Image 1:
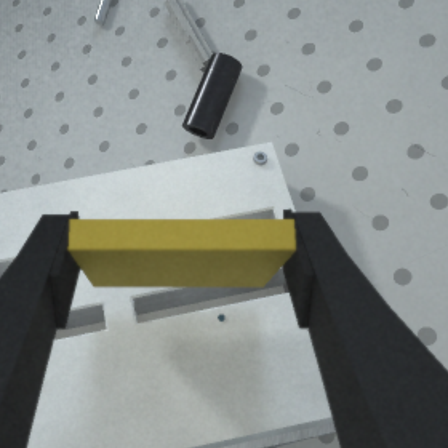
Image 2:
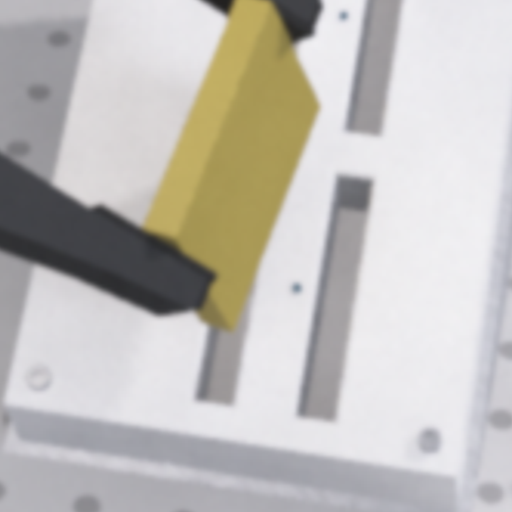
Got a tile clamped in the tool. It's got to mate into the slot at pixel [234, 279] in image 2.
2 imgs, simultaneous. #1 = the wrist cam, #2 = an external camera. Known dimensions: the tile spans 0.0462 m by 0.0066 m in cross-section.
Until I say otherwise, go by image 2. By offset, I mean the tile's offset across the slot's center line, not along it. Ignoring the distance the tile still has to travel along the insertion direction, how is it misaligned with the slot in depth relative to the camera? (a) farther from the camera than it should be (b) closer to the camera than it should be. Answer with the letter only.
a
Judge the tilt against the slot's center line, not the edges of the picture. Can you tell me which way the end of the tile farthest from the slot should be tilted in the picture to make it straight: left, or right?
Right
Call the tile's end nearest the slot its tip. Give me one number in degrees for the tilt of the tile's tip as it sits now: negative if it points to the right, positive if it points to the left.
-8.6°
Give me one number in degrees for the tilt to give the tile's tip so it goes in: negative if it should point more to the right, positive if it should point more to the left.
+8.6°
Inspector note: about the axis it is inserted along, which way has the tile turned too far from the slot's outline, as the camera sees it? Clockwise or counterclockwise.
clockwise
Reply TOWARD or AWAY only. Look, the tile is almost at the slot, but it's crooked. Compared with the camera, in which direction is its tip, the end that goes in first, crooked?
TOWARD
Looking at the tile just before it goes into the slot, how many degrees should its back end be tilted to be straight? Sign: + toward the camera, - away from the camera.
+3.3°
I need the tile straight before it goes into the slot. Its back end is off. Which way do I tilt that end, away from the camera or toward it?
Toward the camera.
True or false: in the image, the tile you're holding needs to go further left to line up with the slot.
True
